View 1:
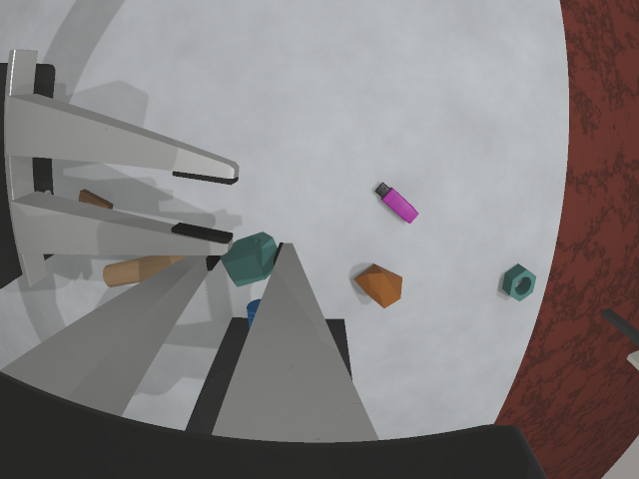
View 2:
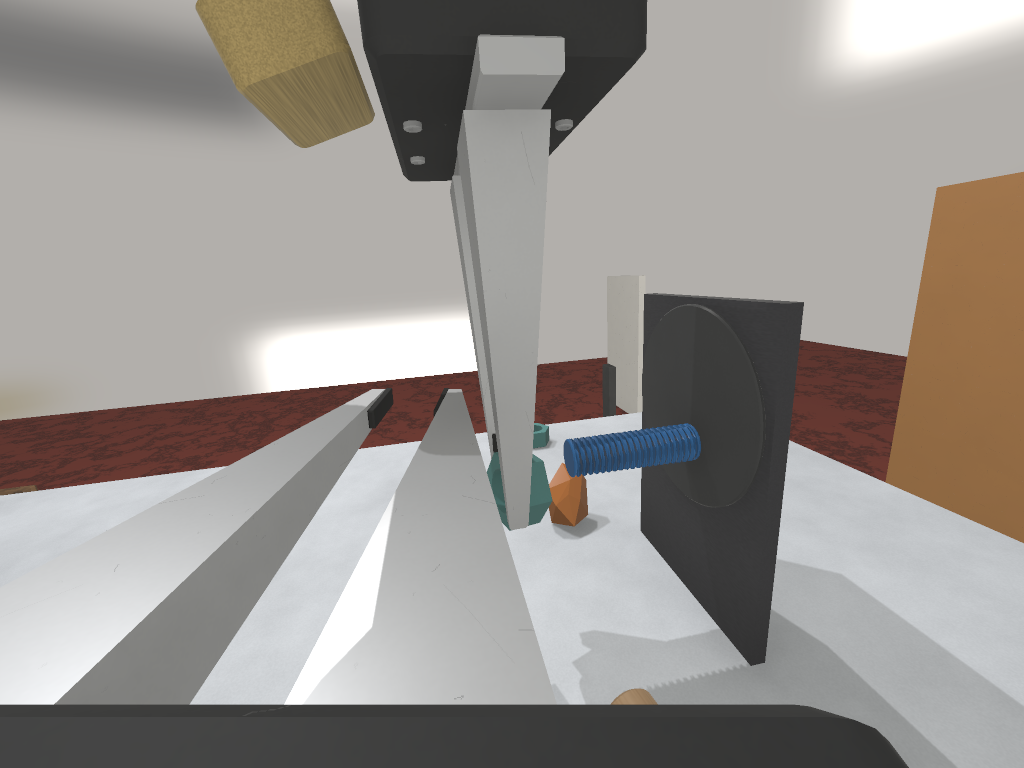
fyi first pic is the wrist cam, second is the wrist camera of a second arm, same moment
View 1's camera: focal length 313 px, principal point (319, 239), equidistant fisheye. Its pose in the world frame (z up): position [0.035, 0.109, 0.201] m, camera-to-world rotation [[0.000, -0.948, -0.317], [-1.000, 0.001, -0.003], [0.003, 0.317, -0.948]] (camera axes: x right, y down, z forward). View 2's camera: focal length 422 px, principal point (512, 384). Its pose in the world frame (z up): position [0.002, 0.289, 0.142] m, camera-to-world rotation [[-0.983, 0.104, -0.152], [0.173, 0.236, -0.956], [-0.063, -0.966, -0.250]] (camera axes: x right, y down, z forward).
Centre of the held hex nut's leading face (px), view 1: (255, 269)
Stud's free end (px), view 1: (261, 305)
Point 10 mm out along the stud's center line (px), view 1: (260, 287)
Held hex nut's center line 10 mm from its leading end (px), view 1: (247, 252)
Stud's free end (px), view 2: (568, 458)
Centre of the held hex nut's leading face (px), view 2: (532, 484)
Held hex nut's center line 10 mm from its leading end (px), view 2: (510, 489)
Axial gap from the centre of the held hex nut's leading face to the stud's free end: 16.1 mm
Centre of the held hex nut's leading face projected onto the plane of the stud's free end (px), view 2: (571, 478)
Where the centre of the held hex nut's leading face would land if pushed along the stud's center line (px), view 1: (258, 298)

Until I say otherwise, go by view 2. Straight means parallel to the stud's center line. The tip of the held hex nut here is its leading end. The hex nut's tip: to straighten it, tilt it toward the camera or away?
Toward, by 19°.

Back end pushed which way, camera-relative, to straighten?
Away from the camera.
